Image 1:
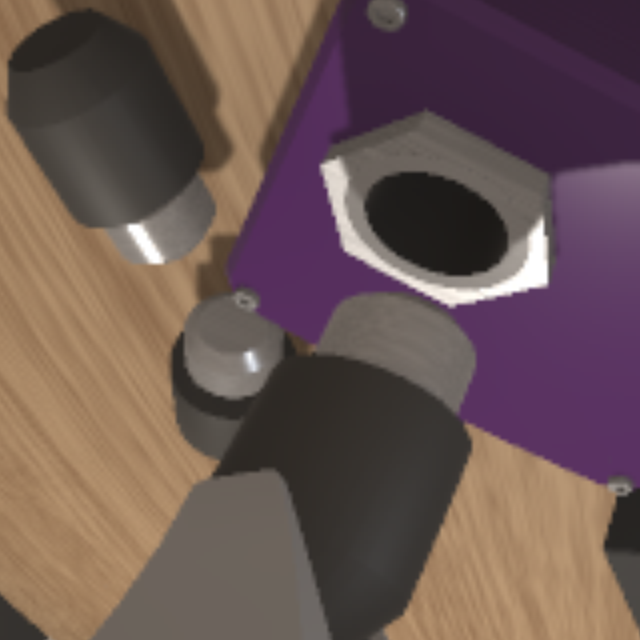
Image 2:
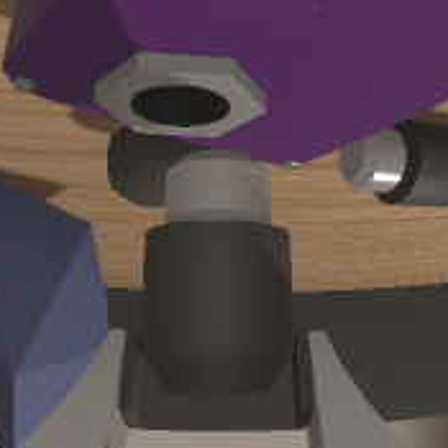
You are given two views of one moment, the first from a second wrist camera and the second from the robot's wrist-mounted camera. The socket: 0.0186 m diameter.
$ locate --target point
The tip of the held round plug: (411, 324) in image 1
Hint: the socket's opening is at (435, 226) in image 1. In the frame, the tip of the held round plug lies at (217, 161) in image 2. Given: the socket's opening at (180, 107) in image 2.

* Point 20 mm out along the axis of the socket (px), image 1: (375, 354)
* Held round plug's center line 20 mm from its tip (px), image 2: (217, 270)
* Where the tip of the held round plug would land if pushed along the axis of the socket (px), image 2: (218, 110)
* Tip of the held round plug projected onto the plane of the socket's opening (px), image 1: (439, 263)
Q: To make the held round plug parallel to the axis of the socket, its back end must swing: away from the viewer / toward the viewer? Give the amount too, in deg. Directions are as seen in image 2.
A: 0°
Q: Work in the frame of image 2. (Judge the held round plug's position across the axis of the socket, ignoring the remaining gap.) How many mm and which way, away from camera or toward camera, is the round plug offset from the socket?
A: 1 mm away from the camera.
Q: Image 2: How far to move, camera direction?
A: 1 mm toward the camera.
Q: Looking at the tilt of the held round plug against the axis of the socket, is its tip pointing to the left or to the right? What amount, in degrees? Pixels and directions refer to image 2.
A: 0°
